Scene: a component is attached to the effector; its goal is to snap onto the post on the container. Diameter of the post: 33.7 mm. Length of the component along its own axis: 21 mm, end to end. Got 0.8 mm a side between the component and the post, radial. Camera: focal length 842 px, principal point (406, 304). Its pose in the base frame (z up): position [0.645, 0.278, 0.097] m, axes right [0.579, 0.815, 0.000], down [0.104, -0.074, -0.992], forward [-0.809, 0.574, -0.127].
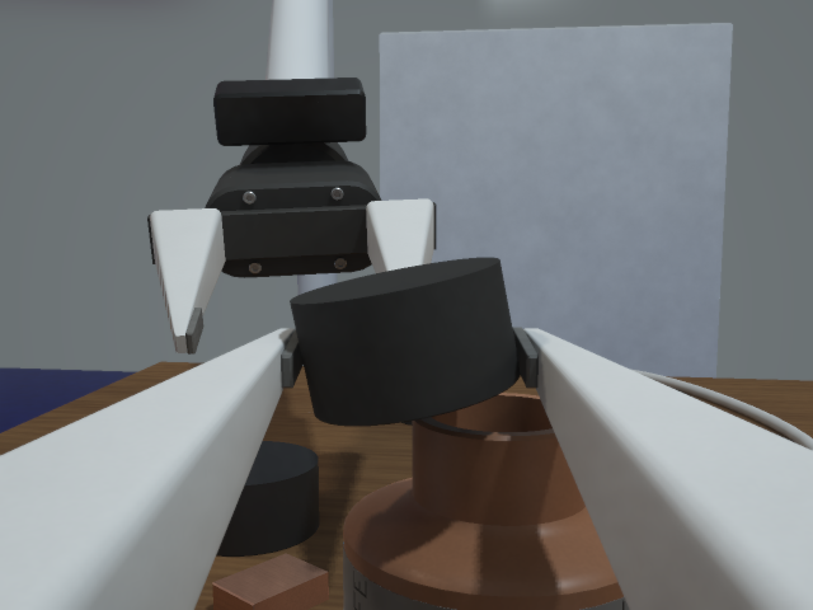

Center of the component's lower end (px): (417, 392)
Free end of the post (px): (500, 412)
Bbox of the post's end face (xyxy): [415, 392, 587, 436]
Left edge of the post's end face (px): (415, 410)
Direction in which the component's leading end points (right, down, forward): [0.19, 0.97, 0.13]
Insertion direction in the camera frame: [0.00, 0.99, 0.13]
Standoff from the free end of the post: 5 mm
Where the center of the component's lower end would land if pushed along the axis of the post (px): (417, 419)
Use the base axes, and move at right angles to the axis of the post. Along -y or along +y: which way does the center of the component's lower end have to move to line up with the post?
+y
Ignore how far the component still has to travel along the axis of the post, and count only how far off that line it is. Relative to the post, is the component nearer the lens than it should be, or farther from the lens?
Nearer
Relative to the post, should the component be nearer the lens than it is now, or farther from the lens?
Farther
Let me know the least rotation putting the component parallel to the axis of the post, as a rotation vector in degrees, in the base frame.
[-9, 6, 0]
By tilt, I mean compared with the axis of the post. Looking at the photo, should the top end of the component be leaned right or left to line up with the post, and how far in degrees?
Right, 11°
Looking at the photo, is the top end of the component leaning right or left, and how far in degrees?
Left, 11°
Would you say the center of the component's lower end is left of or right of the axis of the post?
Left
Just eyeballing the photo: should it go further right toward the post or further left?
It should go further right.
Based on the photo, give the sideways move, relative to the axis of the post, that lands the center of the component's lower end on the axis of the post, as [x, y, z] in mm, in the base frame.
[5.1, 16.0, 0.0]
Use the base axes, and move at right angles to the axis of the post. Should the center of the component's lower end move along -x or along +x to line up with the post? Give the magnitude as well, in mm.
5 mm +x
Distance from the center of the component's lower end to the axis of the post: 17 mm
